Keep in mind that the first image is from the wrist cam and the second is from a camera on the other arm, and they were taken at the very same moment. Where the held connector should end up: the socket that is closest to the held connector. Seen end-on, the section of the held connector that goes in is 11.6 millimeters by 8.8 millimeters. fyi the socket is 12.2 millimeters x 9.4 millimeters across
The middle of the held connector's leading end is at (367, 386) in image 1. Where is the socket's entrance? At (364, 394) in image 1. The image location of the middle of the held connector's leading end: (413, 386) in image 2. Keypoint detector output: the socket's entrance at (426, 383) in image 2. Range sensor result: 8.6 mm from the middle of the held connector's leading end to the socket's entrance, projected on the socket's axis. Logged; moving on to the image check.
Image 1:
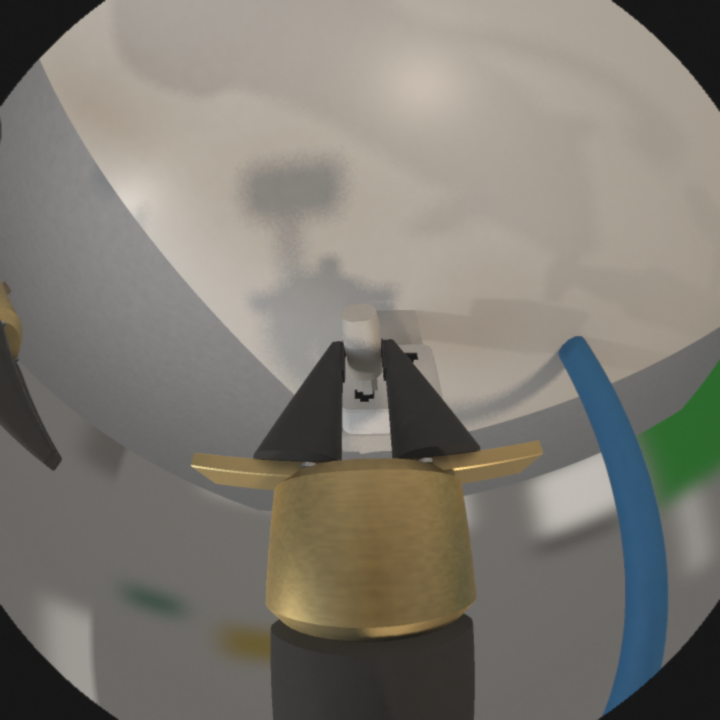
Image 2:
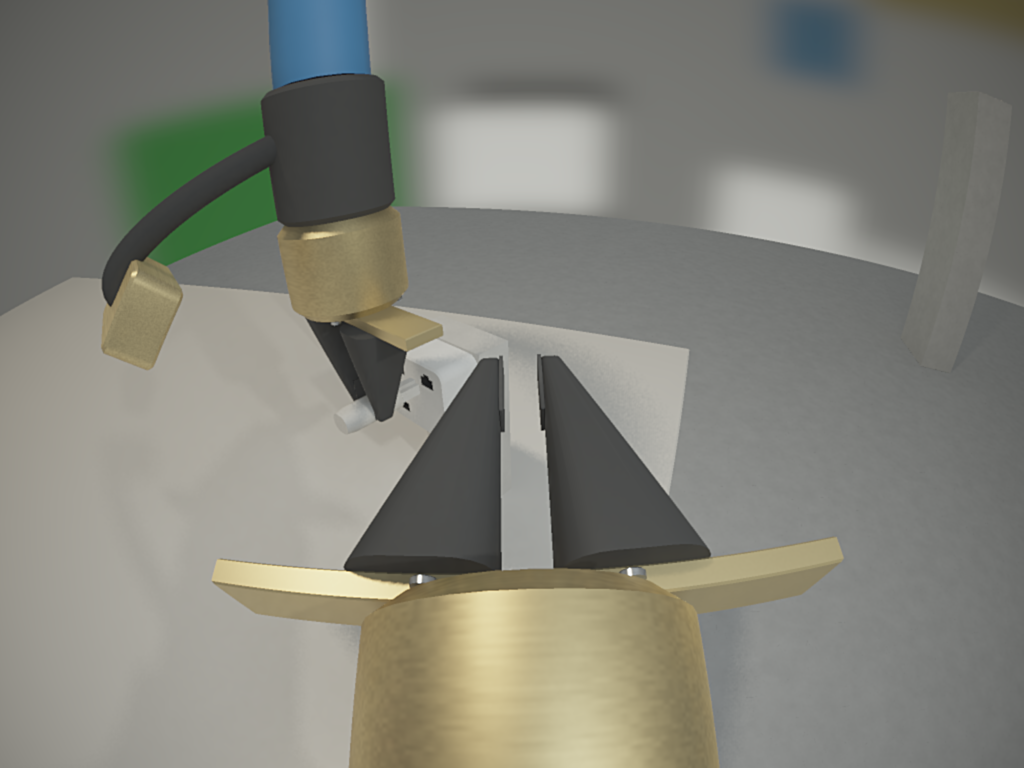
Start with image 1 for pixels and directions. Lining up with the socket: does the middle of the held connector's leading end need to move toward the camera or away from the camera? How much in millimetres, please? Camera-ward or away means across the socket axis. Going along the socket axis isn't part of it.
away, 0.9 mm

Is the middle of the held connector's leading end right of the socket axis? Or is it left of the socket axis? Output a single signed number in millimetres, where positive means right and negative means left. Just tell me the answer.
2.1

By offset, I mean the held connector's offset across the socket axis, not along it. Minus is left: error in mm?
2.1 mm

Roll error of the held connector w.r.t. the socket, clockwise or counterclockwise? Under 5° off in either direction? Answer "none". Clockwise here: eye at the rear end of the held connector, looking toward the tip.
none

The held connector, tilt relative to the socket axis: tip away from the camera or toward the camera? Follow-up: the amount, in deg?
away, 1°

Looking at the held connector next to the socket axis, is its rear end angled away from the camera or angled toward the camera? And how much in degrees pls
toward, 1°

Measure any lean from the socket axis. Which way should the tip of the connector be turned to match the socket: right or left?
Left

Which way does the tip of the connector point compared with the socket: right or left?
Right
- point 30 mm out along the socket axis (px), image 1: (362, 361)
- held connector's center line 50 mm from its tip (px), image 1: (359, 321)
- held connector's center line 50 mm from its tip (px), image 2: (348, 420)
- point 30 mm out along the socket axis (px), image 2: (388, 402)
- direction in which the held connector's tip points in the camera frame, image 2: [0.64, -0.39, 0.66]
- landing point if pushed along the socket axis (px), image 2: (424, 380)
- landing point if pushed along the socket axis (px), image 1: (368, 395)
